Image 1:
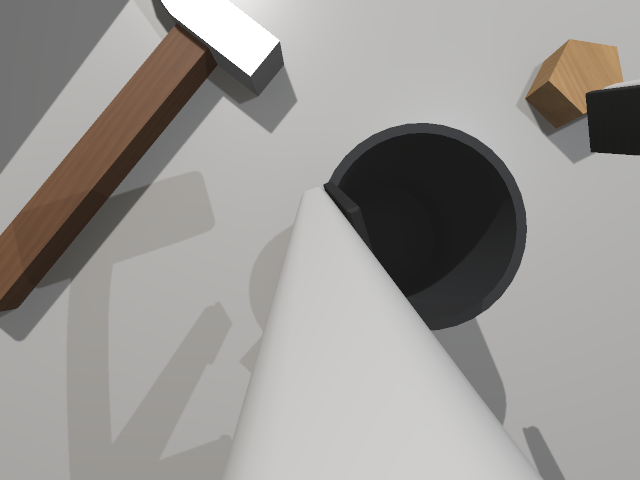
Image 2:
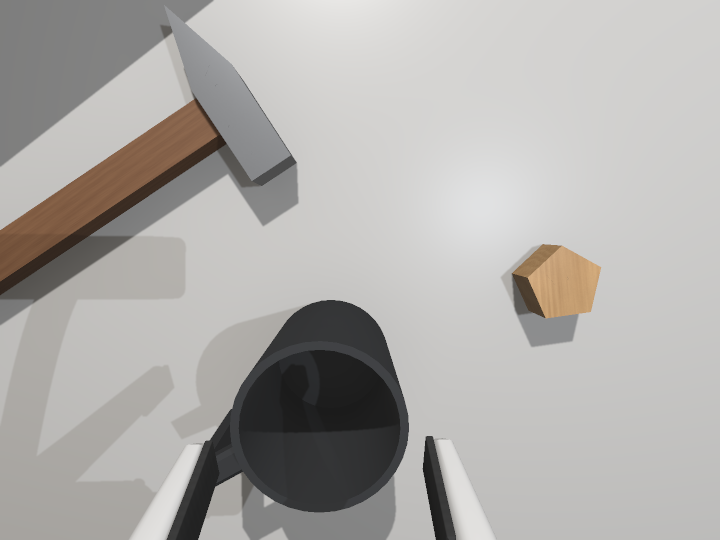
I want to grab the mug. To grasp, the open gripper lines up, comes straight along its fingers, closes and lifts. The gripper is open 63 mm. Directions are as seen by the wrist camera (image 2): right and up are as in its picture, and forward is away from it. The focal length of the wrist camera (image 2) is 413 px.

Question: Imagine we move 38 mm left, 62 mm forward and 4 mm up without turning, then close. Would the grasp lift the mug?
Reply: Yes.
